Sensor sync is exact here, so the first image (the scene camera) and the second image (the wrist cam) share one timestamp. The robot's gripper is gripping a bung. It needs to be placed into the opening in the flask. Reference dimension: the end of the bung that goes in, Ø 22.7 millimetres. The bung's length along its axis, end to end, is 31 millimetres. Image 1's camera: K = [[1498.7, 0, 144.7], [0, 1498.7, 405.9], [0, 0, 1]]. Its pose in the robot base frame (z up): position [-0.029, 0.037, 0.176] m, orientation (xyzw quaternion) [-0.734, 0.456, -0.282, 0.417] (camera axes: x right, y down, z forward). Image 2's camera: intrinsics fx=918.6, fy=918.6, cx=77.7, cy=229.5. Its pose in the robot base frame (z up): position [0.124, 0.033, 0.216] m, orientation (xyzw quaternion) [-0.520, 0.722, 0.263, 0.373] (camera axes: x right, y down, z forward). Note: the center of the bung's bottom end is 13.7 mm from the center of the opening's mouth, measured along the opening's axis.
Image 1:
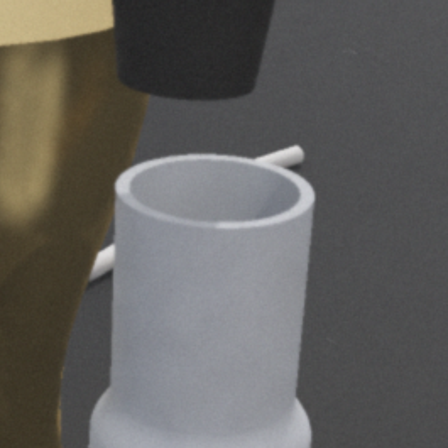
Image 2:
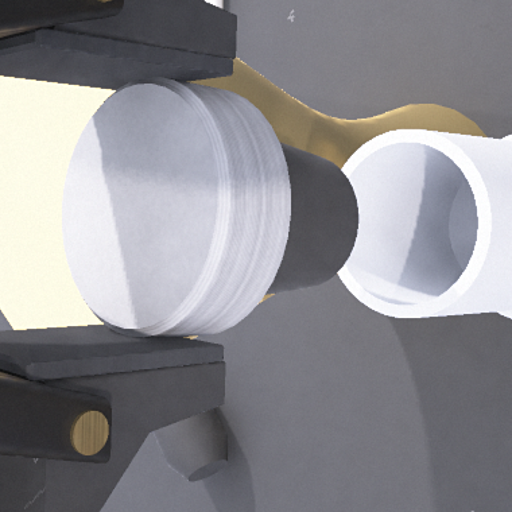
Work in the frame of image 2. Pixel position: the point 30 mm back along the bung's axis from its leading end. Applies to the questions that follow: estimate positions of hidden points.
[140, 206]
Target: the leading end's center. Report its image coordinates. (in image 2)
[303, 221]
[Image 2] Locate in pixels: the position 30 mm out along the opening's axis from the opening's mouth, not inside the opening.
[256, 220]
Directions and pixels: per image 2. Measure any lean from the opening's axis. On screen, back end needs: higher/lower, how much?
Lower, 3°
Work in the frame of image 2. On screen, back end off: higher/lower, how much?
Higher, 3°
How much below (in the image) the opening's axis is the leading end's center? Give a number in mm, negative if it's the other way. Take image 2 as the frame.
0.0
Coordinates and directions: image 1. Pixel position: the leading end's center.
[186, 80]
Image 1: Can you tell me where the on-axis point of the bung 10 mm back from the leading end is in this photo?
[192, 6]
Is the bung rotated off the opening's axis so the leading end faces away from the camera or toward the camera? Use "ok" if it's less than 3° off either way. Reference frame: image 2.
ok
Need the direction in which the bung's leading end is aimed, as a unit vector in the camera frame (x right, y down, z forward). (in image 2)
[0.81, 0.05, 0.58]
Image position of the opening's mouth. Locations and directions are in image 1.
[214, 189]
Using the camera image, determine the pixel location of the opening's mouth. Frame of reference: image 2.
[401, 223]
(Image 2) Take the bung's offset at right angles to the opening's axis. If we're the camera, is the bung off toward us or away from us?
away from us
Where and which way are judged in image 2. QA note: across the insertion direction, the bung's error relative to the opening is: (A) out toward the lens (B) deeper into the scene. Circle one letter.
B
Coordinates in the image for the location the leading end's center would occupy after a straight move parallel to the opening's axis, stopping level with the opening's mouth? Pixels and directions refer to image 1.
[181, 176]
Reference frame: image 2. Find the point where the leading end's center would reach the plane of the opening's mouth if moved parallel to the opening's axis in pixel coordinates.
[365, 222]
